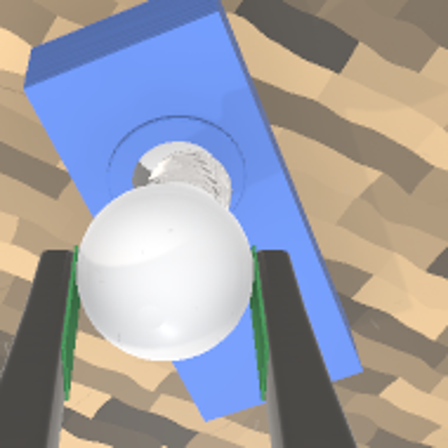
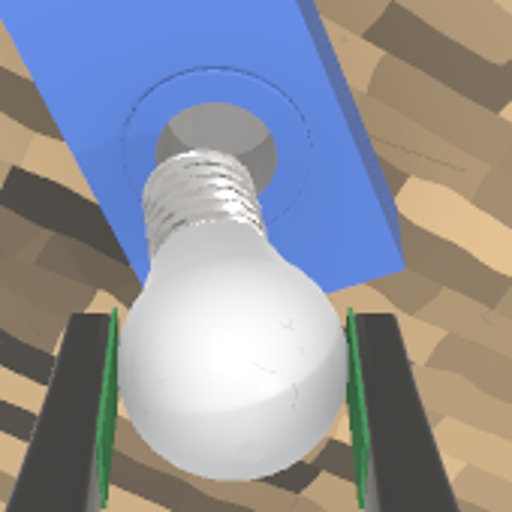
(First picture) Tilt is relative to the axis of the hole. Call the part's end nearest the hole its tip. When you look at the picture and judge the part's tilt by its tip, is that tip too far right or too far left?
The tip is too far right.
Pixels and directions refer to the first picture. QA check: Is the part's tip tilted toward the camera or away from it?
The tip is tilted 9° away from the camera.
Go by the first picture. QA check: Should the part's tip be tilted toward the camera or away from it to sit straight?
The tip should be tilted 9° toward the camera.
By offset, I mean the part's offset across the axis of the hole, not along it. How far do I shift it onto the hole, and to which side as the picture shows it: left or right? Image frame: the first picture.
3 mm to the left
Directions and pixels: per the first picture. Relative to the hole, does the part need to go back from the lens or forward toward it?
Back from the lens, 2 mm.
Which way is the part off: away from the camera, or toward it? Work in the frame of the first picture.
toward
